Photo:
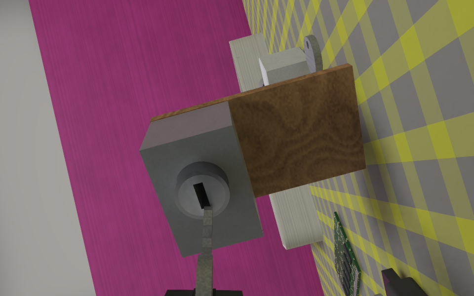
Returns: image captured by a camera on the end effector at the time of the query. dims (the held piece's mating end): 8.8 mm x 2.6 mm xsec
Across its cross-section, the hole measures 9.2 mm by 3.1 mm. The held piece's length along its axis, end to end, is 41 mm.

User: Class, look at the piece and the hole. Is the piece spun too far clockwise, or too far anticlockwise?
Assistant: clockwise

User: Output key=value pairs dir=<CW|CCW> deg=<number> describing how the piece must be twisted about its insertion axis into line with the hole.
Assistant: dir=CCW deg=15

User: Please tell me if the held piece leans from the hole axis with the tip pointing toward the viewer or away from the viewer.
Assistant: Toward
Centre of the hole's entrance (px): x=202, y=195
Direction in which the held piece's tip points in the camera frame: [-0.03, -0.57, 0.82]

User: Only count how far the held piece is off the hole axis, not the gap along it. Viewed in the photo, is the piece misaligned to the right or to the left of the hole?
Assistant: Right

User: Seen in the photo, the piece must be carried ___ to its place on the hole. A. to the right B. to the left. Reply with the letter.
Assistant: B
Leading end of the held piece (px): x=208, y=209
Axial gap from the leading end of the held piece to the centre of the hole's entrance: 0.5 mm

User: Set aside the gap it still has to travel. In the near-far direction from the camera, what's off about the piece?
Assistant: It's too far from the camera.

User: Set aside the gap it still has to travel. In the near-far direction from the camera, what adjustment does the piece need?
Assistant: Move it nearer the camera.
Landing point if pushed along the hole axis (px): x=208, y=208

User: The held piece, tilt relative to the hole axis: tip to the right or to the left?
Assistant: Right
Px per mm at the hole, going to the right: 3.2
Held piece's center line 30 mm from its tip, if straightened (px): x=209, y=275
